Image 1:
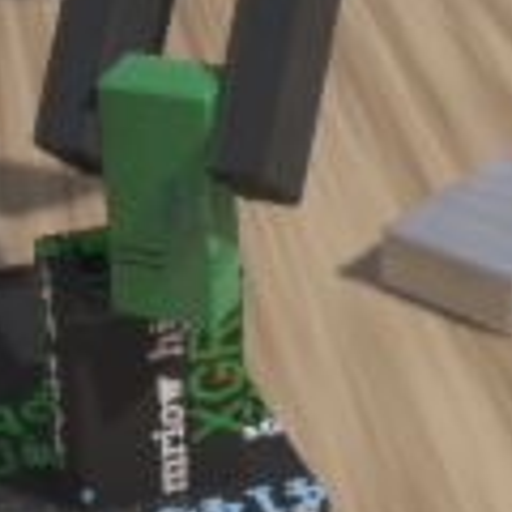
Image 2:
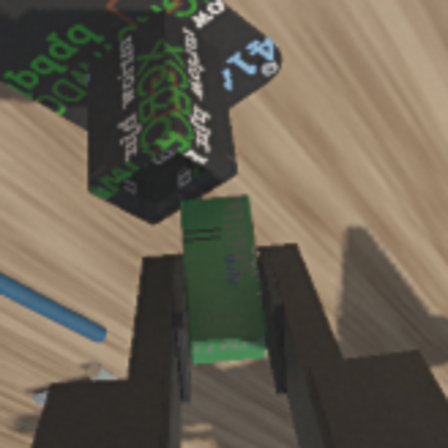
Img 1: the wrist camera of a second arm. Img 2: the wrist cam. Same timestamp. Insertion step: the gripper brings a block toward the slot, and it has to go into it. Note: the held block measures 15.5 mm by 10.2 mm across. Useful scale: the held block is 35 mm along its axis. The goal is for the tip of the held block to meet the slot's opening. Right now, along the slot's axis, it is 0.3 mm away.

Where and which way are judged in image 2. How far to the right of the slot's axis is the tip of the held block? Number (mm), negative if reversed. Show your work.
Tip at (215, 208), slot at (162, 181)
Gap along the axis ≈ 0.3 mm
Pushed straight in, it lands at (215, 207)
Its miss has a component of 49.8 px to the right
Scale that way ≈ 4.58 px/mm
Offset = 49.8 / 4.58 = 10.9 mm
=> 10.9
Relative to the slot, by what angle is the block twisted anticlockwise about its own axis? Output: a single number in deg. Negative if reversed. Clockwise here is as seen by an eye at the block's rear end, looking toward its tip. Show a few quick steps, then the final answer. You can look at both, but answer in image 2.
Across its tip, its midline runs from (183, 211) to (246, 205)
Matched to the slot, that would run from (191, 221) to (239, 194)
So it's rolled about 40° clockwise
=> -40
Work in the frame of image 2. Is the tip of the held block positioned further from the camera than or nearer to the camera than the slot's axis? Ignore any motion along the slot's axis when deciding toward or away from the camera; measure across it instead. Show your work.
Image 2: tip at (215, 208), slot at (162, 181)
Image 1: tip at (177, 304), slot at (136, 255)
Let g be the gap along the axis, d the offset away from image 2's camera, and s the offset to the right in image 2
s ≈ 10.9 mm
In image 2 it looks 6.8 mm out along the axis: 0.8 g + 0.6 d - 0.02 s = 6.8
In image 1 it looks -7.0 mm out along the axis: 0.87 g - 0.45 d - 0.2 s = -7.0
Solving: g = 0.3 mm, d = 11.3 mm
=> Further
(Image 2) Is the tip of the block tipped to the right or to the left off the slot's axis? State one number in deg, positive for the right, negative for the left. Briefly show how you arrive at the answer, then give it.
Tip at (215, 208)
30 mm back along its center line: (226, 328)
If it were straight, that would be at (229, 327)
The difference has a component of 2.5 px to the left
At about 4.92 px/mm, that's 2.5 / 4.92 = 0.5 mm
Its rear end leans asin(0.5 / 30) = 1° that way, so its tip points to the right
=> 1
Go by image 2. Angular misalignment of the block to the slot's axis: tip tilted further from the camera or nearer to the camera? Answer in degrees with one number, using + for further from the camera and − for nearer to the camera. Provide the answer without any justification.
-1
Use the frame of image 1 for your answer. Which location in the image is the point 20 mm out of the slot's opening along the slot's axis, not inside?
(131, 132)
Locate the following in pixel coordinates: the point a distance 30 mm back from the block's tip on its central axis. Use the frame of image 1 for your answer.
(167, 110)
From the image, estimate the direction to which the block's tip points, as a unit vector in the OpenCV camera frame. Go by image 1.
[0.02, 0.85, 0.53]
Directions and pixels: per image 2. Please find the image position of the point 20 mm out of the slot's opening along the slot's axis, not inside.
(168, 261)
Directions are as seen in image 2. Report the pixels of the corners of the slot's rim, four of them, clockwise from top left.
(116, 189), (172, 152), (209, 174), (153, 209)
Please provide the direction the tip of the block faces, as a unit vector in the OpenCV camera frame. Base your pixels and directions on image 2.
[-0.03, -0.75, 0.66]
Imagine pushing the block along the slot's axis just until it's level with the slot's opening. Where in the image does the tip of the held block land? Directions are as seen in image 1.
(177, 306)
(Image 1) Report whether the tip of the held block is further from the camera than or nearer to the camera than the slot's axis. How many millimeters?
Nearer, 14.6 mm
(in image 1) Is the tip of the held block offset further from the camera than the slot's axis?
No
